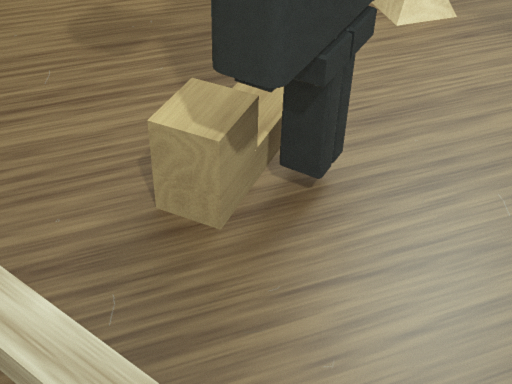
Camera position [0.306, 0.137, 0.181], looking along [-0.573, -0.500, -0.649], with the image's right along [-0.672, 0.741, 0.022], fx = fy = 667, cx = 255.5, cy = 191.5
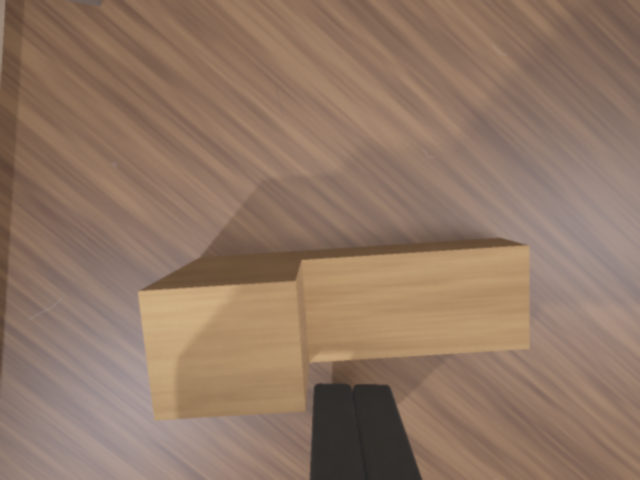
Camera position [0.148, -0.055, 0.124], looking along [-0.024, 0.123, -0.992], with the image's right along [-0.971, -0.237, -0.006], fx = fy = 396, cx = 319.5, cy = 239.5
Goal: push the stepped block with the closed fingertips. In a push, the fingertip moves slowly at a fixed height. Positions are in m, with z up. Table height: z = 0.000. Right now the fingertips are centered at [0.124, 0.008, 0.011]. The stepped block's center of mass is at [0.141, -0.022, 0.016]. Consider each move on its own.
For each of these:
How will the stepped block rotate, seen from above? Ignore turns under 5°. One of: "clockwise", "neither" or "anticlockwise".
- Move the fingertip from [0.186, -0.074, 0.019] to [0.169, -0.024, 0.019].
anticlockwise
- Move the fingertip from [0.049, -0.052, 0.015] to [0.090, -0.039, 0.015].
neither
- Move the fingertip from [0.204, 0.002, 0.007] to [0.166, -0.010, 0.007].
neither
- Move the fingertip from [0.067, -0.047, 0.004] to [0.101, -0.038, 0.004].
neither
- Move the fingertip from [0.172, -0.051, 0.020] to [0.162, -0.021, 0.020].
anticlockwise
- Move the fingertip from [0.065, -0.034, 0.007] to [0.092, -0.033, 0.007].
neither
